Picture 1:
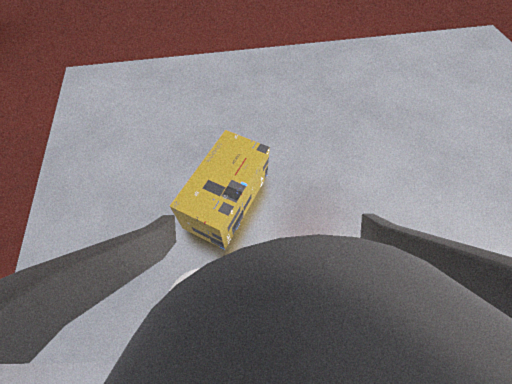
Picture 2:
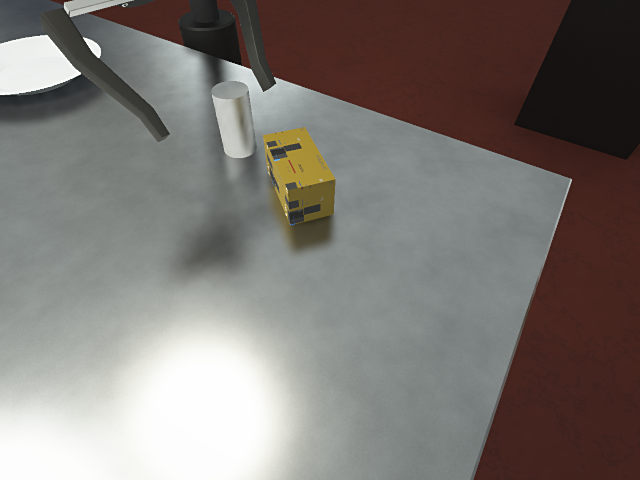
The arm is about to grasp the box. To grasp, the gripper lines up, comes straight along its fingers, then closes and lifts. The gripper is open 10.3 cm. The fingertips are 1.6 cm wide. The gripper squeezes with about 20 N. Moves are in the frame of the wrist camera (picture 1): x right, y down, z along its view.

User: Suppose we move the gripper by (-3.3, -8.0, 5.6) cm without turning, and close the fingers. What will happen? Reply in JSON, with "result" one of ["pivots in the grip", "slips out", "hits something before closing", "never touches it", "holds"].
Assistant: {"result": "never touches it"}

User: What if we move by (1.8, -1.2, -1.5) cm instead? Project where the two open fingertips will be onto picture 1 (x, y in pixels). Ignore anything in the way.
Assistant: (203, 208) and (409, 206)

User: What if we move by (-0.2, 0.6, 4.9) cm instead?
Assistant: (193, 228) and (333, 227)

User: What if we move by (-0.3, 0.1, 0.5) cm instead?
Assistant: (173, 229) and (352, 228)

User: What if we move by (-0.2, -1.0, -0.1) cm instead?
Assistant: (171, 210) and (358, 209)

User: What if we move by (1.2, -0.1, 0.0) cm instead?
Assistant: (197, 227) and (382, 226)

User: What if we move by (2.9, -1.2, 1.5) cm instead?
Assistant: (231, 205) and (399, 204)

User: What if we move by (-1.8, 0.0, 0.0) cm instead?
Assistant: (143, 229) and (328, 227)
